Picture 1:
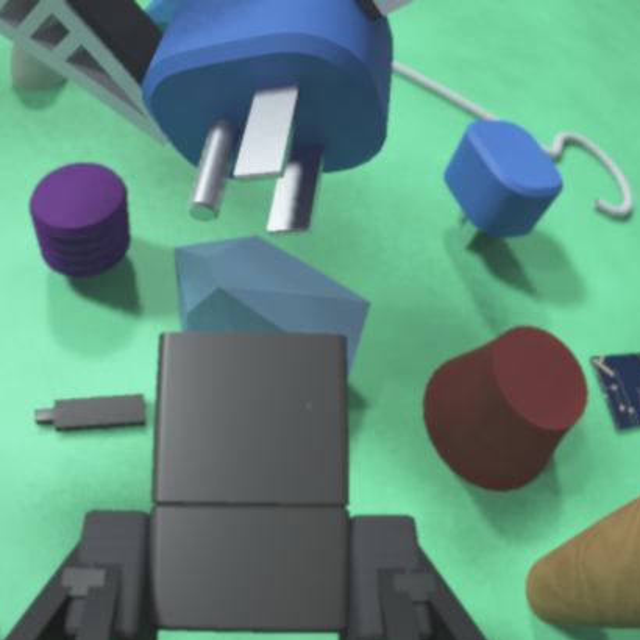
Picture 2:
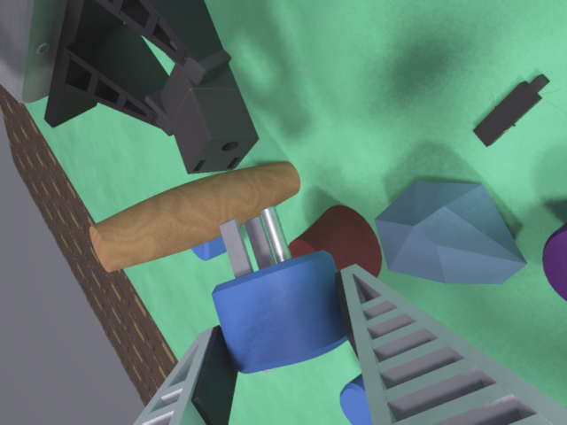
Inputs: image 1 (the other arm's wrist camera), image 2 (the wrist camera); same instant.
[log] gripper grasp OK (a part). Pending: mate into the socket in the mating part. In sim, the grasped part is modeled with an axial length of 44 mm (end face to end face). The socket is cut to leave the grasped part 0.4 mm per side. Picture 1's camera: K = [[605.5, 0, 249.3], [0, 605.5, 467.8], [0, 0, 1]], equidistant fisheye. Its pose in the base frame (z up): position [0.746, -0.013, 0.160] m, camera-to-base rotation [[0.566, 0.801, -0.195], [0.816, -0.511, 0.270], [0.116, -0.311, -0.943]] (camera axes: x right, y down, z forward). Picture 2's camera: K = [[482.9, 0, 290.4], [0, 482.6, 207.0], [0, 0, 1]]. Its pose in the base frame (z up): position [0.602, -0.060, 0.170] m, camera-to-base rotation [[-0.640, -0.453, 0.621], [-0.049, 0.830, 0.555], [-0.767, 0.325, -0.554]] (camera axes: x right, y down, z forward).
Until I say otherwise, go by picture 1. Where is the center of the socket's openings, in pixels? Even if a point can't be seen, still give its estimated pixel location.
(252, 359)

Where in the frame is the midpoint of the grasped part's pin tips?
(239, 210)

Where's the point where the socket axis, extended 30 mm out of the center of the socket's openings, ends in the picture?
(255, 162)

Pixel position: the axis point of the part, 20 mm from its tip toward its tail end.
(264, 111)

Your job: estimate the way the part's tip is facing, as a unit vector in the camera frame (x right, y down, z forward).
[-0.18, 0.97, -0.19]

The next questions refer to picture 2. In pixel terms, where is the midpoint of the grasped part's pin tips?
(252, 214)

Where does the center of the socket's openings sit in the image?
(222, 156)

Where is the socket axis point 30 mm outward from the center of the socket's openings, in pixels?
(254, 239)

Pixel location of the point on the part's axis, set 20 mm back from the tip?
(272, 276)

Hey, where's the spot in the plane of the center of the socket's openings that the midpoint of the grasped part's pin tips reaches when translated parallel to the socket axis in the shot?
(229, 152)

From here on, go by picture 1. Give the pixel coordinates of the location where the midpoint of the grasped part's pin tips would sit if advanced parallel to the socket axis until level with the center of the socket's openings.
(236, 362)

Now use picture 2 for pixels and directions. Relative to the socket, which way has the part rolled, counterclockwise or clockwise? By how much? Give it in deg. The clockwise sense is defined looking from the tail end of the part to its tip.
21.6 deg clockwise

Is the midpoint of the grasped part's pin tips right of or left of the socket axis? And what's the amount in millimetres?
2 mm right

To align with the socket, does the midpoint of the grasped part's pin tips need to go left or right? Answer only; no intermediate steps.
Left

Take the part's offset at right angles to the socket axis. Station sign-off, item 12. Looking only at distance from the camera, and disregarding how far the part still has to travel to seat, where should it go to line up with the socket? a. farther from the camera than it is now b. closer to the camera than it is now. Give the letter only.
a

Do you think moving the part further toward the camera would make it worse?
Yes

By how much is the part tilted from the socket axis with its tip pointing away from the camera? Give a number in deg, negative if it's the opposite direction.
-9.3

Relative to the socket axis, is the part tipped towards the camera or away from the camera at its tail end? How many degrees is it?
9.3 deg away

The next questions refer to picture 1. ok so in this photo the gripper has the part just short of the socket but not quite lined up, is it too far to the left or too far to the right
too far to the left

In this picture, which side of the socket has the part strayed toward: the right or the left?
It has strayed toward the left.

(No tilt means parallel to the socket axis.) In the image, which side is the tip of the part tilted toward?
Left
